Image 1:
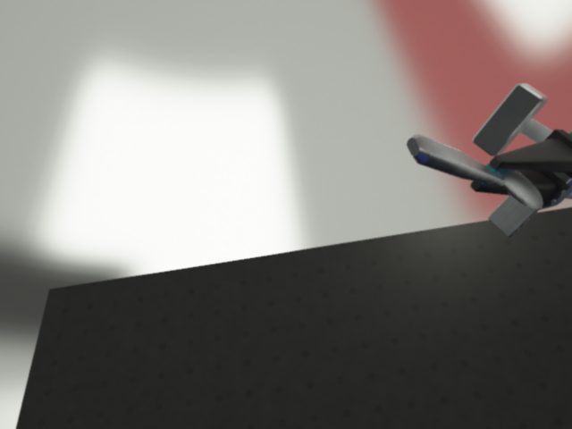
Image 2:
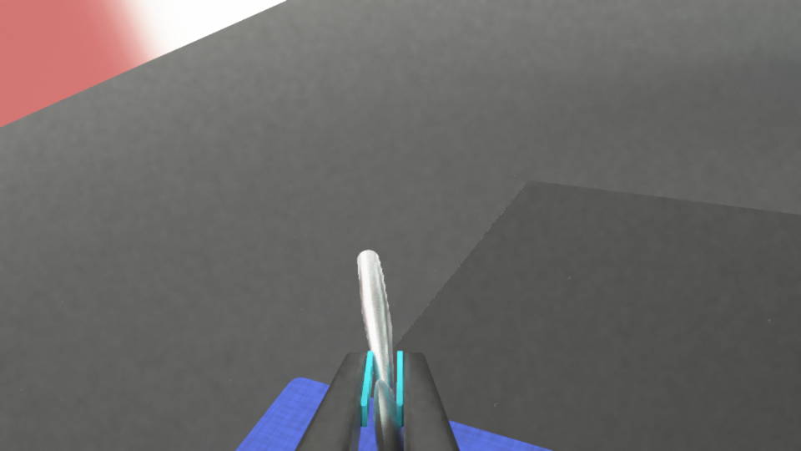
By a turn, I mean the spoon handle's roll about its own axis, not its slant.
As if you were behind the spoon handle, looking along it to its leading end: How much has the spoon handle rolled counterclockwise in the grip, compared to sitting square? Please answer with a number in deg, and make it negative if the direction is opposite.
12
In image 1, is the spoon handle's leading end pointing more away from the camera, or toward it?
toward
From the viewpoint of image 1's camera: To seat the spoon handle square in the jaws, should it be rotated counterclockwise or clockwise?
counterclockwise
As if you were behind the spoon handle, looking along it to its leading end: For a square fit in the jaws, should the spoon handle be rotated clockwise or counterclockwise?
clockwise
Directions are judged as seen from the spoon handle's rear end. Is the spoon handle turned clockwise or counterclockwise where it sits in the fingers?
counterclockwise
